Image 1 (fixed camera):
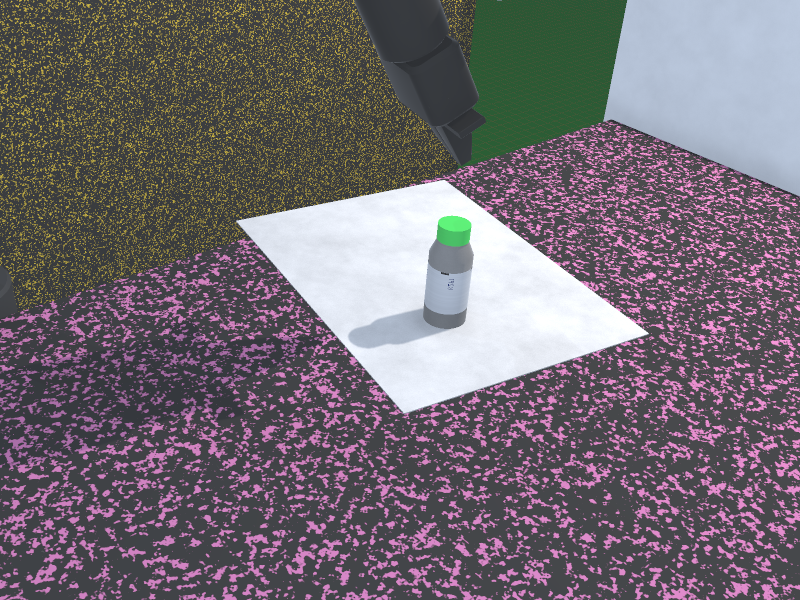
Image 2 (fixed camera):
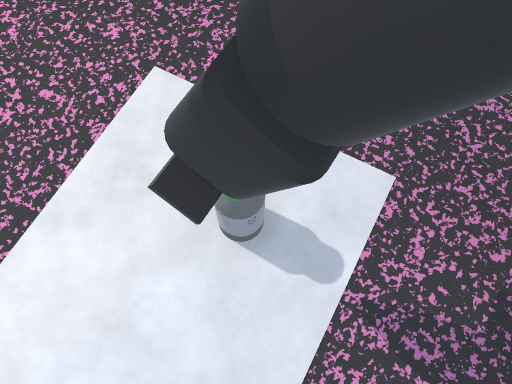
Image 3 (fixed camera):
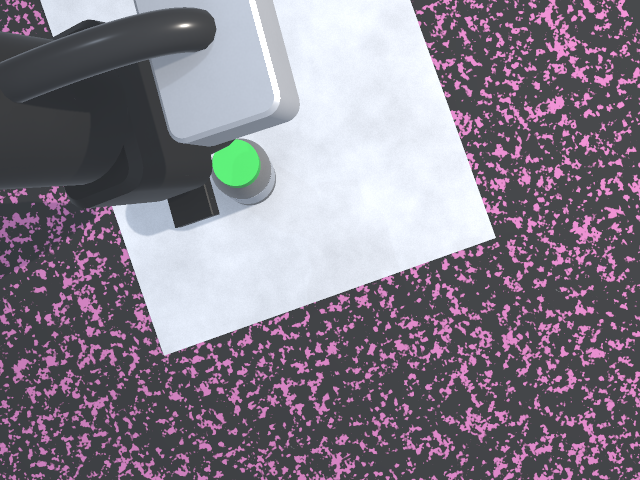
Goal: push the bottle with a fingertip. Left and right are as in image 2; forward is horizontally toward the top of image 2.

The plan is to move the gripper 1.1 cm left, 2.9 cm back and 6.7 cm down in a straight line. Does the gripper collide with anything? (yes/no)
no
